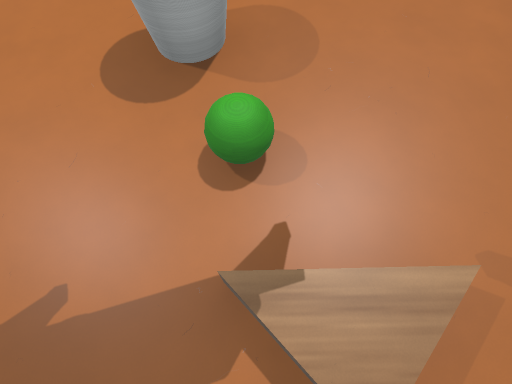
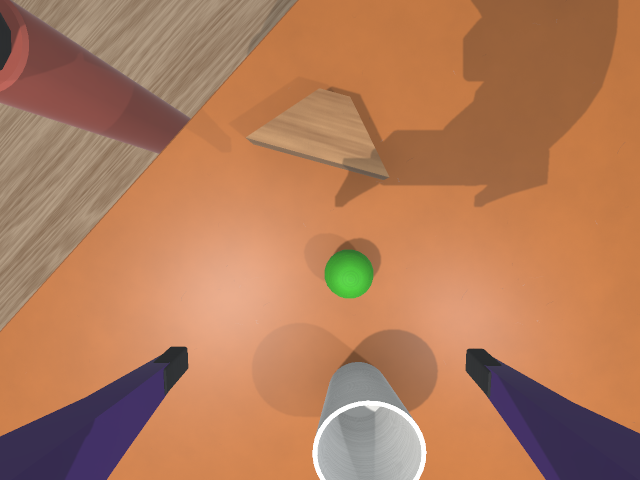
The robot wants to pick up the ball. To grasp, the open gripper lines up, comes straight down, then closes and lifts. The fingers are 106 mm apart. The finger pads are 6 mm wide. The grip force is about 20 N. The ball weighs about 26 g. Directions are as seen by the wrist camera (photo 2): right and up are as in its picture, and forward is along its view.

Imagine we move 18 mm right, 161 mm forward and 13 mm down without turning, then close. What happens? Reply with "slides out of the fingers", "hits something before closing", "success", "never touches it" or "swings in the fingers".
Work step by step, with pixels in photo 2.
Open fingertips: (283, 305) and (402, 306)
Their height above the table: 26 mm
Way in: clear.
Between the pads: nothing. They close 4 mm to the side of it.
Answer: never touches it
